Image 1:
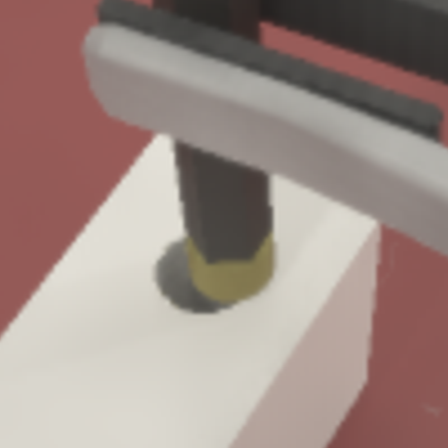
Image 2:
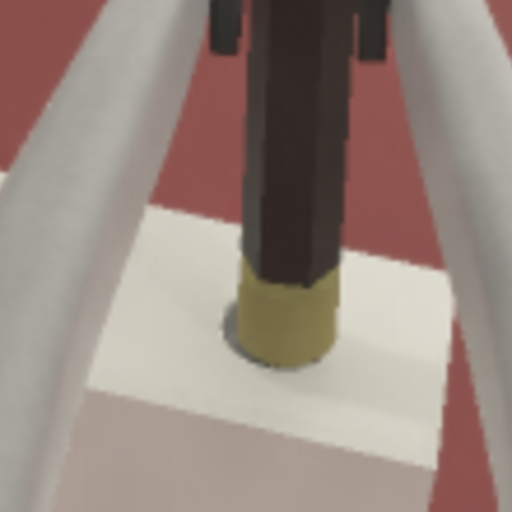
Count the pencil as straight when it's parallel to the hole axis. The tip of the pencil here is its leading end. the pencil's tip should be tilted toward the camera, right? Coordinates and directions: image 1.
yes
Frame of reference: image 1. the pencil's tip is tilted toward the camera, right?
no
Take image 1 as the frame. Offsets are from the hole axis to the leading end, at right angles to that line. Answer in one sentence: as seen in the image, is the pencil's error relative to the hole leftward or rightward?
Its error is rightward.
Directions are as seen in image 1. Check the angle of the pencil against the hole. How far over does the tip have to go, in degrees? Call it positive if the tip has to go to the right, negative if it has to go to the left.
-3°
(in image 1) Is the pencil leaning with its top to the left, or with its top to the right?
Top to the left
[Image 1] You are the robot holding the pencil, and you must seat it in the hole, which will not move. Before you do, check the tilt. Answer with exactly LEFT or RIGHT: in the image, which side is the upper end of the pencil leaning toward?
LEFT
